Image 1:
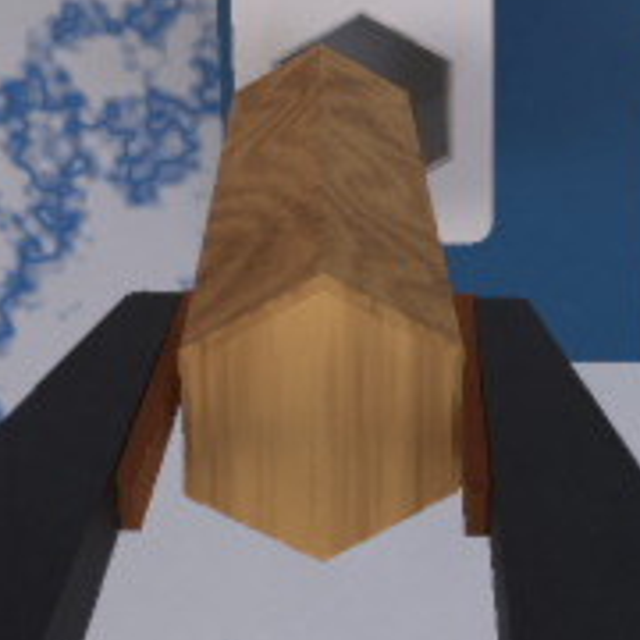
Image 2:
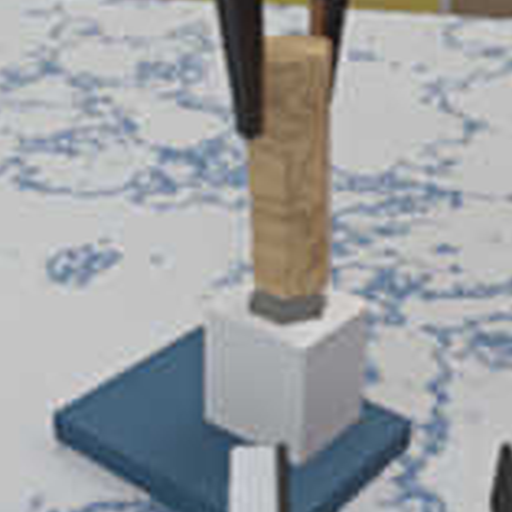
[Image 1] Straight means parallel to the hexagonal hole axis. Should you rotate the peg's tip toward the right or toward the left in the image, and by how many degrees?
Toward the right, 4°
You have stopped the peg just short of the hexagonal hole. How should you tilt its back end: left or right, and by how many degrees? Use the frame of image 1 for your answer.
Left, 4°
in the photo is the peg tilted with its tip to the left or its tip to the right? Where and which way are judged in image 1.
left
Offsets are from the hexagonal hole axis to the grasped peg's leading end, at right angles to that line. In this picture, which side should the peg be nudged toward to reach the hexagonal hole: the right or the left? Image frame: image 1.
It should be nudged toward the right.
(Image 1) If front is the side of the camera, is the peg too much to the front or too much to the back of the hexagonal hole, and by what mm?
Too much to the back, 3 mm.
